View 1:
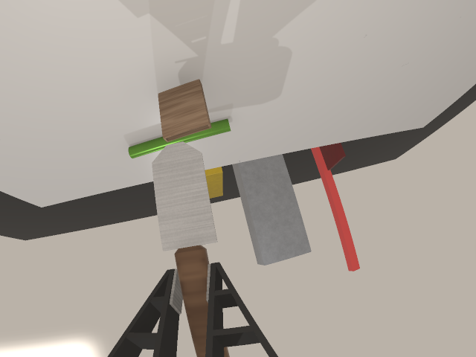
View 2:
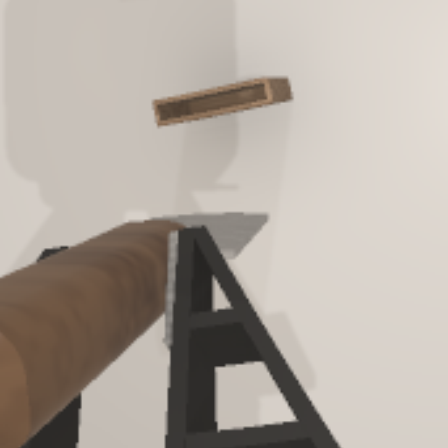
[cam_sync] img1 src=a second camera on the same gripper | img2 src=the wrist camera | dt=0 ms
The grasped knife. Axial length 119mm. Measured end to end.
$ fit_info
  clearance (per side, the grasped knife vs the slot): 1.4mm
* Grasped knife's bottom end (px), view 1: [174, 143]
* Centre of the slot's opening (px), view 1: [187, 133]
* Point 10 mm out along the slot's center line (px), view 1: [189, 147]
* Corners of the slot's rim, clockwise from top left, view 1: [165, 138], [207, 124], [209, 127], [168, 141]
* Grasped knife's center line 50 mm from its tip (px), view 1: [189, 244]
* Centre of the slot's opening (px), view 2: [211, 102]
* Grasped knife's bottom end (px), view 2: [216, 214]
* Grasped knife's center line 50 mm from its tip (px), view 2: [158, 254]
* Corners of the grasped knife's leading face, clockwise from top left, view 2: [198, 213], [235, 212], [235, 215], [198, 216]
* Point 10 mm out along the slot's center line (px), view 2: [201, 103]
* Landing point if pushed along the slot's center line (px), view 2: [234, 202]
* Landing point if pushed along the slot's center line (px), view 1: [170, 113]
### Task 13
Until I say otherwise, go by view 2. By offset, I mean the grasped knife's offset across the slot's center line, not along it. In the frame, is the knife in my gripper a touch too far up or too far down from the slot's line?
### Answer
down
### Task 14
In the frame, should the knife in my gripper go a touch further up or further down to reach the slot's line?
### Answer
up
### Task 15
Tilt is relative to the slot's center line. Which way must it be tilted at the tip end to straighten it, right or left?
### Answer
right
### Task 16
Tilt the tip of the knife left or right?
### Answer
Right
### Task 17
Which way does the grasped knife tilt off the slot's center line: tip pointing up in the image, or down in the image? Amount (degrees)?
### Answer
Down, 2°
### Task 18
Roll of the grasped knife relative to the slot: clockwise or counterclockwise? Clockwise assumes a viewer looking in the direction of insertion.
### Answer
Clockwise
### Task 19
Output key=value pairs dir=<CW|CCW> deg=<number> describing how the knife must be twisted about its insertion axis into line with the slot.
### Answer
dir=CCW deg=8
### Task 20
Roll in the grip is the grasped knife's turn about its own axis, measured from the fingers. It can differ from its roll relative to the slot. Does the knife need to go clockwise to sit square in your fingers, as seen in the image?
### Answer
No
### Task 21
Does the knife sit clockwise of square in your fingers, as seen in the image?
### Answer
Yes
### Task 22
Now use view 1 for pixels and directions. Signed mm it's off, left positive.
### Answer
8 mm
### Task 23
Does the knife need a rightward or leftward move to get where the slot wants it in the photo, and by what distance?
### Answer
Rightward, 8 mm
